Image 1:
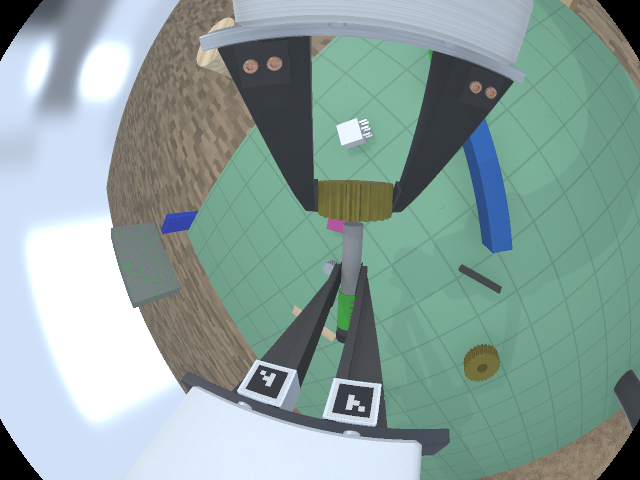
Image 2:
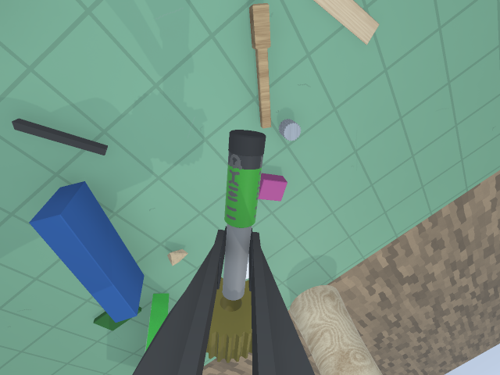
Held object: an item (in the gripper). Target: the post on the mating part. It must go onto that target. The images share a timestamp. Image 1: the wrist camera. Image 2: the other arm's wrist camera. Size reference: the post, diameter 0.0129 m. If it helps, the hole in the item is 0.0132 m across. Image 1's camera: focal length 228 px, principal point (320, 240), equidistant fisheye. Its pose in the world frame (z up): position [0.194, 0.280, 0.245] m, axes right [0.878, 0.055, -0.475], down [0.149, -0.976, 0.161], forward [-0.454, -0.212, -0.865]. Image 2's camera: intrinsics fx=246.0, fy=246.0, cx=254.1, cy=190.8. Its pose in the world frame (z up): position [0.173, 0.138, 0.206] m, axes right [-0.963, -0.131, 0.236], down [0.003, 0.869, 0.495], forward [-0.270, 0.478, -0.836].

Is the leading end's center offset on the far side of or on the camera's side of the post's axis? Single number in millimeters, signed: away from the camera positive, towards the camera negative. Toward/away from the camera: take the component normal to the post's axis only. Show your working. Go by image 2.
Image 2: leading end at (231, 302), post at (233, 291)
Image 1: leading end at (354, 213), post at (353, 224)
Let g be the gap along the axis, d the offset away from image 2's camera, and s the offset to the right in image 2
s ≈ -0.8 mm
In image 2 it looks 5.9 mm out along the axis: 0.71 g - 0.7 d = 5.9
In image 1 it looks 6.5 mm out along the axis: 0.97 g + 0.24 d + 0.03 s = 6.5
Solving: g = 7.0 mm, d = -1.3 mm
So: -1.3
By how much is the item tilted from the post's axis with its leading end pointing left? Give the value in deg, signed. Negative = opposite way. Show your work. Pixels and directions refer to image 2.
Leading end at (231, 302)
10 mm back along its center line: (229, 314)
If it were straight, that would be at (229, 314)
The difference has a component of 0.0 px left
At about 1.64 px/mm, that's 0.0 / 1.64 = 0.0 mm
Its back end leans asin(0.0 / 10) = 0° that way
So: 0
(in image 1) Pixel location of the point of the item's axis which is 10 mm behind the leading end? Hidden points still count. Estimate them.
(355, 197)
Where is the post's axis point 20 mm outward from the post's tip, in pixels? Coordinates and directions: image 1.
(354, 192)
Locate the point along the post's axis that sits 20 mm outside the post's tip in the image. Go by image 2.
(231, 316)
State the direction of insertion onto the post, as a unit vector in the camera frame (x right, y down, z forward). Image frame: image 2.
[0.10, -0.92, -0.38]
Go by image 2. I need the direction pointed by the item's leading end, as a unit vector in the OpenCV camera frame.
[0.10, -0.92, -0.38]
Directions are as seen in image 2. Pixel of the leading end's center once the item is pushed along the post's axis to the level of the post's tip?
(231, 293)
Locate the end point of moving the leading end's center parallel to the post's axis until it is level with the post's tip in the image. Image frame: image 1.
(354, 224)
